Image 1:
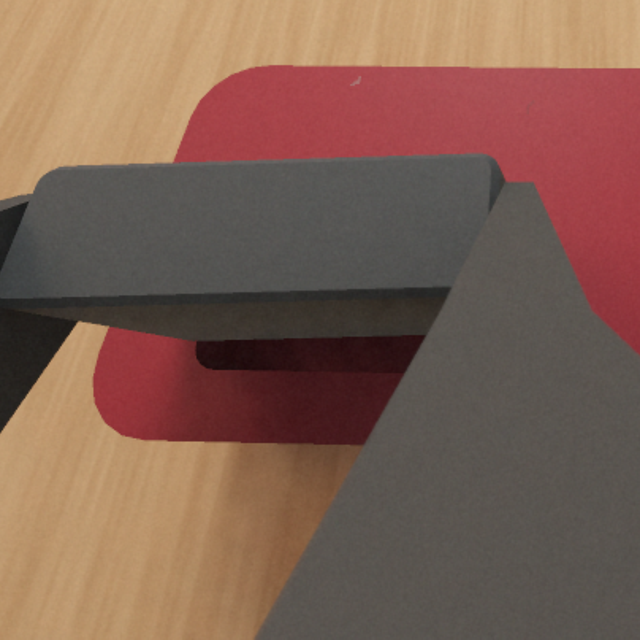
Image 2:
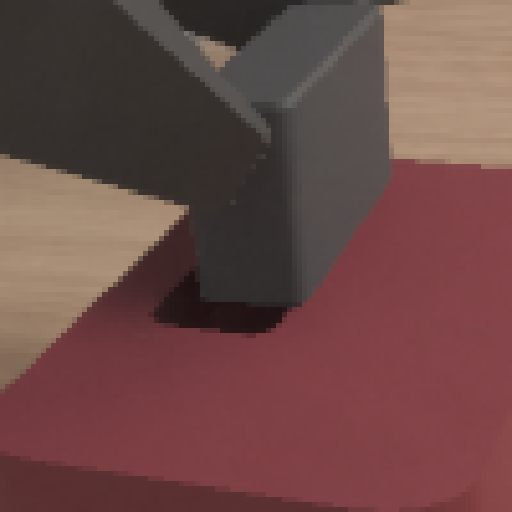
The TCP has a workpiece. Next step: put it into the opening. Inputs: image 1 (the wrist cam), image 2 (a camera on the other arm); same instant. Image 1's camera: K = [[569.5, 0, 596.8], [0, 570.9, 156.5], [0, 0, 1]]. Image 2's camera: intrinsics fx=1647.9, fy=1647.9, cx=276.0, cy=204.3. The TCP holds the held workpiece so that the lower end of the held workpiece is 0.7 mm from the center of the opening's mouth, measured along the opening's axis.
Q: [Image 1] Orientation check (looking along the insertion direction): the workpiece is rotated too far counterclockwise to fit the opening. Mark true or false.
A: True

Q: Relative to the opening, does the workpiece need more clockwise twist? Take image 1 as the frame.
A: Yes.

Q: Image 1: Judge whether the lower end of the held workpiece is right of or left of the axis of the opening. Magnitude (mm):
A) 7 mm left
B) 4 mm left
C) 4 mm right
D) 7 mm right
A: B

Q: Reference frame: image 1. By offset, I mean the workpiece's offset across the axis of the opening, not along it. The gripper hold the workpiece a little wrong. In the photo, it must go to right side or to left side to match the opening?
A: Right side

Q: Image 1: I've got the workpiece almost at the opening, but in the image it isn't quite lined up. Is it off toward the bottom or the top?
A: top

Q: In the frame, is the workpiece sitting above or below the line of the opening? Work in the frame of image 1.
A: Above
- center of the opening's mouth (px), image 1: (386, 308)
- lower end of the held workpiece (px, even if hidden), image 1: (362, 283)
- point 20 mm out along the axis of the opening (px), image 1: (319, 267)
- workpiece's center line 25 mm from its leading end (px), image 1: (258, 228)
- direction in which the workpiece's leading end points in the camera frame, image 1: [0.02, 0.41, 0.91]
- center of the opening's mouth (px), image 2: (273, 250)
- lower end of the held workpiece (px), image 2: (303, 237)
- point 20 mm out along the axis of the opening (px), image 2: (265, 107)
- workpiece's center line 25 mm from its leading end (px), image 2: (289, 57)
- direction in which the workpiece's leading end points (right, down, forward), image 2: [0.08, 0.93, 0.35]
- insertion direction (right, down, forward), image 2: [0.05, 0.93, 0.38]
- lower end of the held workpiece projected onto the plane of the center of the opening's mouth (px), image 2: (304, 241)
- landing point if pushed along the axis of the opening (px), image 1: (364, 284)

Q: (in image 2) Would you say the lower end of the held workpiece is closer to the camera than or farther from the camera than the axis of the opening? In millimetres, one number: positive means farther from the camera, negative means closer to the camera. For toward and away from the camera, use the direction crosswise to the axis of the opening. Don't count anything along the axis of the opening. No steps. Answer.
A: 2

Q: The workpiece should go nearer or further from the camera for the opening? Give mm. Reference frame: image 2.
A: Nearer, 2 mm.
